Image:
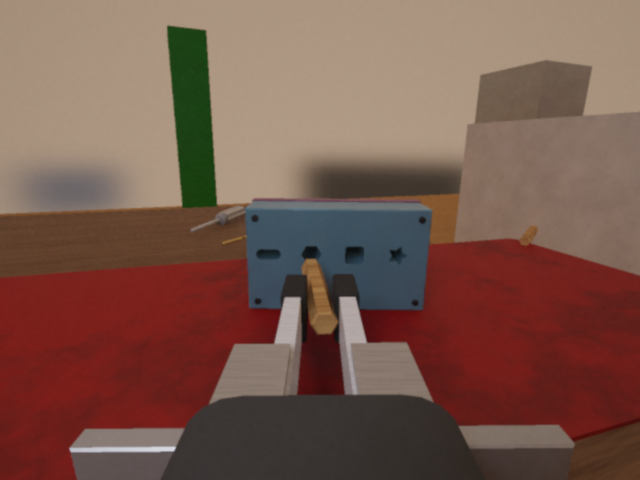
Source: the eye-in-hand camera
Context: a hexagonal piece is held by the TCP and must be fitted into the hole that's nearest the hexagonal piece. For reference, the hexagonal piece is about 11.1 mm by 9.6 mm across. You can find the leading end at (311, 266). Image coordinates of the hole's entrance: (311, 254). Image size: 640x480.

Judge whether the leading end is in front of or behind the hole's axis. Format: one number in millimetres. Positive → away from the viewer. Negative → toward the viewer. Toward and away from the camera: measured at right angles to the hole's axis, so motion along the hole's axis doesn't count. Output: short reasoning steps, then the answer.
Leading end at (311, 266), hole at (311, 254)
Gap along the axis ≈ 2.8 mm
Pushed straight in, it lands at (311, 265)
Its miss has a component of 10.1 px away from the viewer
Scale that way ≈ 1.66 px/mm
Offset = 10.1 / 1.66 = 6.1 mm
=> 6.1
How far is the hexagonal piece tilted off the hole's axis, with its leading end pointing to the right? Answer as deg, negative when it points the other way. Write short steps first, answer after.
Leading end at (311, 266)
50 mm back along its center line: (319, 302)
If it were straight, that would be at (308, 302)
The difference has a component of 10.8 px to the right
At about 2.28 px/mm, that's 10.8 / 2.28 = 4.7 mm
Its rear end leans asin(4.7 / 50) = 5° that way, so its leading end points to the left
=> -5
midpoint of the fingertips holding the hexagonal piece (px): (320, 296)
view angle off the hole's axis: 17°
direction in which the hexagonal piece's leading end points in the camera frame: [-0.09, -0.26, 0.96]
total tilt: 5°
